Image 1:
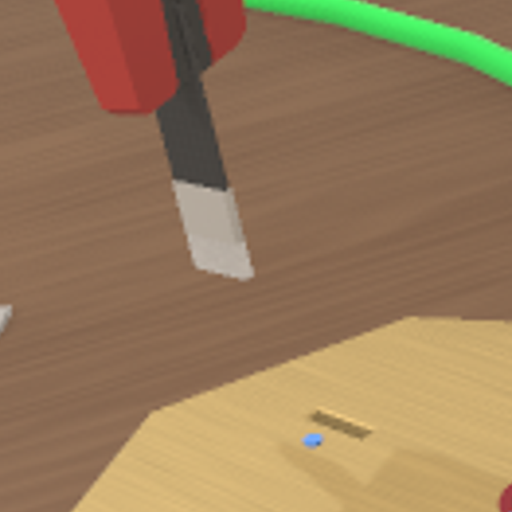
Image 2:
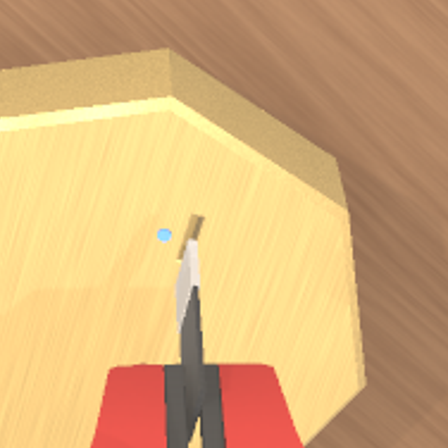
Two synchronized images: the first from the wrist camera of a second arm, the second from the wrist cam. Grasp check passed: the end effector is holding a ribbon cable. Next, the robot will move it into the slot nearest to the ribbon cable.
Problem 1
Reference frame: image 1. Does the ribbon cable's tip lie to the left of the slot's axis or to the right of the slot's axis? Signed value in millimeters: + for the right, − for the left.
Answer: -8

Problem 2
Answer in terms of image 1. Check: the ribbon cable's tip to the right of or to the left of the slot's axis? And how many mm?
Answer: Left, 8 mm

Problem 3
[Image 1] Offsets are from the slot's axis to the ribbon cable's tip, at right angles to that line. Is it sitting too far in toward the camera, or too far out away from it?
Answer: Too far out away from it

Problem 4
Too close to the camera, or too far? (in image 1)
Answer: Too far.

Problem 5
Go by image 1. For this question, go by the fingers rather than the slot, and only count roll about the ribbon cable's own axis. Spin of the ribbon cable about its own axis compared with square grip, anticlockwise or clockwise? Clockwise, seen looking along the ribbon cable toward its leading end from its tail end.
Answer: Clockwise

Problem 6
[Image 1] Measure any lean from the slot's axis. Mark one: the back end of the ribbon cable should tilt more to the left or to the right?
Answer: right

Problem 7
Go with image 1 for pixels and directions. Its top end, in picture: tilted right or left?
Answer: left

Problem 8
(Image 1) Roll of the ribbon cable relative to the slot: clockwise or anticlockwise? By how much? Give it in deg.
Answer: Anticlockwise, 2 degrees

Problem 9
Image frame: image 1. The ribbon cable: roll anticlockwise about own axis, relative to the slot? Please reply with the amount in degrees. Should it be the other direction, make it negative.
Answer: +2
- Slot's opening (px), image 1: (339, 422)
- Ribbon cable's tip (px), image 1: (224, 271)
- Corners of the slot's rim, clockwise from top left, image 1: (306, 416), (318, 408), (373, 428), (361, 437)
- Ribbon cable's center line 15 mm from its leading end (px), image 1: (189, 139)
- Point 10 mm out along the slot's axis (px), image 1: (323, 341)
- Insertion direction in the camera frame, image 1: [0.13, 0.88, 0.45]
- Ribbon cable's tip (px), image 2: (186, 263)
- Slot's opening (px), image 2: (191, 239)
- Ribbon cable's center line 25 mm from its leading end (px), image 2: (193, 388)
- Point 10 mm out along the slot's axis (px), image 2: (194, 283)
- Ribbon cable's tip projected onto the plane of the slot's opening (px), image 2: (180, 185)
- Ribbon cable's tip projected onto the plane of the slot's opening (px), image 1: (256, 419)
